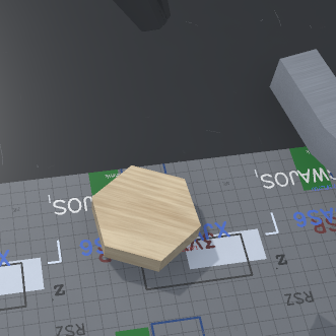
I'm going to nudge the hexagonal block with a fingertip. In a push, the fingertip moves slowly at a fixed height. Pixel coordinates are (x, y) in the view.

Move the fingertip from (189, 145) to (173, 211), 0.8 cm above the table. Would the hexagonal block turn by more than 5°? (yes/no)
yes

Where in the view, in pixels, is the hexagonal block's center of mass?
(144, 217)

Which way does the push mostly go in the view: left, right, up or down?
down
